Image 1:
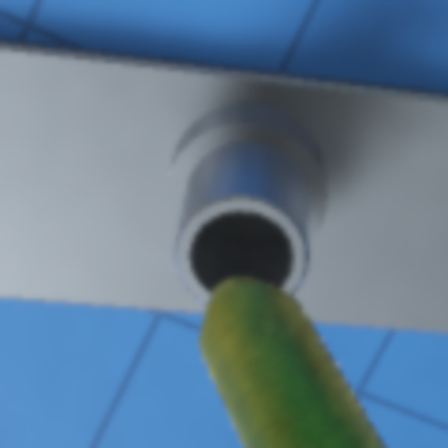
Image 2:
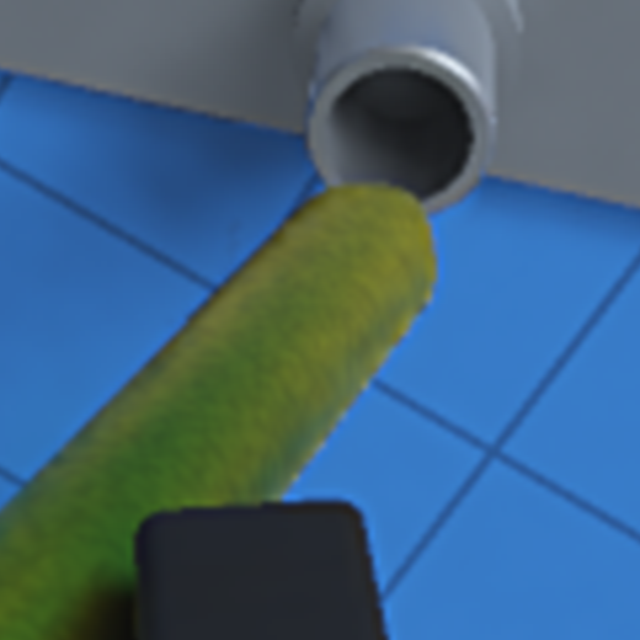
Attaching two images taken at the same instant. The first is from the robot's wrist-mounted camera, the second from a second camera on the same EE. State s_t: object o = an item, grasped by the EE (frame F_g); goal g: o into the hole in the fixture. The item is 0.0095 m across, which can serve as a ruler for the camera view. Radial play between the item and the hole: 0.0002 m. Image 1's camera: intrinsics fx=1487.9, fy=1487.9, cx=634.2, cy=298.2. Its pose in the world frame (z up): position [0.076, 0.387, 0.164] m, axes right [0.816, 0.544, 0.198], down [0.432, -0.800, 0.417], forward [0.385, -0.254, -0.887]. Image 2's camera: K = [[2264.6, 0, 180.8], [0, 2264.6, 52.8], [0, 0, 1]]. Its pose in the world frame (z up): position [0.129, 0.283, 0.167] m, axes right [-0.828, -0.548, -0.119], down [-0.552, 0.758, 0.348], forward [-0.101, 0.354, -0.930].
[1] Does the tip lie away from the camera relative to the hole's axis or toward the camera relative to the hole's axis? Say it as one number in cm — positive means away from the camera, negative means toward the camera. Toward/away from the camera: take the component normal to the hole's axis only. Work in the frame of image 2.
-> 0.1

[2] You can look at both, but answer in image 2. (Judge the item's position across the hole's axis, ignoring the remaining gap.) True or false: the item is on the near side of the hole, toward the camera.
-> False

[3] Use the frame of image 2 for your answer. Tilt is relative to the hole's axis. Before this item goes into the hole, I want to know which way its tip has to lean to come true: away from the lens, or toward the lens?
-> Toward the lens

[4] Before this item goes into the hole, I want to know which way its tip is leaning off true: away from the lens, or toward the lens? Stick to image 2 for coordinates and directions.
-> Away from the lens

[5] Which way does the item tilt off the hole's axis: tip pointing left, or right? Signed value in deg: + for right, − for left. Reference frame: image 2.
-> 15

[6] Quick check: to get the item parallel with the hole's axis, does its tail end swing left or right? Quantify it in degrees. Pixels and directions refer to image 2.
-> 15° right

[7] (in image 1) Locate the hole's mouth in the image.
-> (242, 257)

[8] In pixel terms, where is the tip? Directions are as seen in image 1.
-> (239, 305)

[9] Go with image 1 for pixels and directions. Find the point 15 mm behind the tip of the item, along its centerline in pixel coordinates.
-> (282, 386)

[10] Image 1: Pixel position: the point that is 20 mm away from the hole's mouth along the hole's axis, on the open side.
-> (233, 349)

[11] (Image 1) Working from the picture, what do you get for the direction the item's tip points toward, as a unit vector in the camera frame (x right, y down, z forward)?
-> [-0.44, -0.44, 0.78]

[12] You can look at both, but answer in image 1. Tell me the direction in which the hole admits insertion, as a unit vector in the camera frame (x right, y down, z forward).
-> [-0.20, -0.42, 0.89]

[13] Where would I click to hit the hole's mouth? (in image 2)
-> (398, 136)

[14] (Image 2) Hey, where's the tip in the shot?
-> (387, 228)

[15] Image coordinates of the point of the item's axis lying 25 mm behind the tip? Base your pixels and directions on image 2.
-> (248, 389)

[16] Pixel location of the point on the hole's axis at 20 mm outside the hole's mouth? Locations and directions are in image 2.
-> (388, 267)

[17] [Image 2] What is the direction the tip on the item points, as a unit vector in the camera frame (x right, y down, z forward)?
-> [0.37, -0.26, 0.89]

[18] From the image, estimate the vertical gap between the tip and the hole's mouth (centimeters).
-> 1.3

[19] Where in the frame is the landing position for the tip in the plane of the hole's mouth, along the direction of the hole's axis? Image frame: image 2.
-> (393, 147)

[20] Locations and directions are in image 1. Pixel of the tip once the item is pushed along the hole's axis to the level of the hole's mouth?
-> (244, 249)
